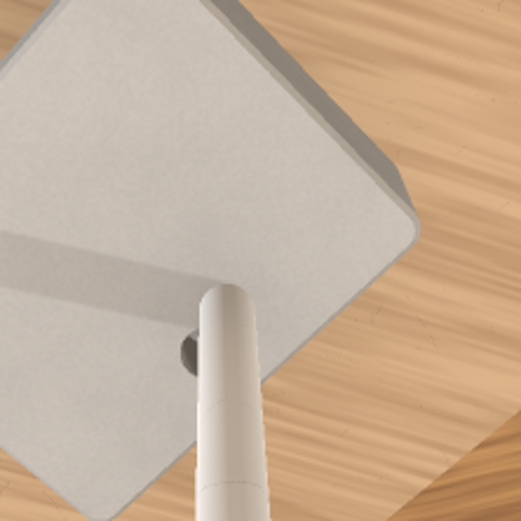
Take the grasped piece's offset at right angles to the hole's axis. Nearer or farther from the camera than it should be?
nearer
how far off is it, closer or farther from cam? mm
closer, 8 mm
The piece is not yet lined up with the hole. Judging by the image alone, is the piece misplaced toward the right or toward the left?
Toward the right
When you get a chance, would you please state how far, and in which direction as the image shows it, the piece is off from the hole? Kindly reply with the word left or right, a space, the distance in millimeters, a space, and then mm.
right 3 mm
